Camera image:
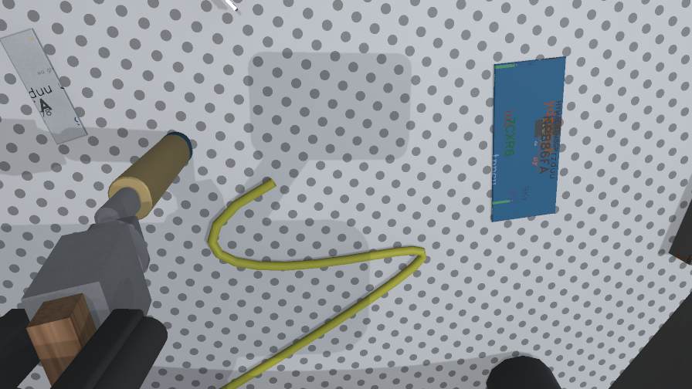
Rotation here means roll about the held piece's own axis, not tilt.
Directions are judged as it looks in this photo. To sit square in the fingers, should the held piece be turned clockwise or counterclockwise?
Clockwise
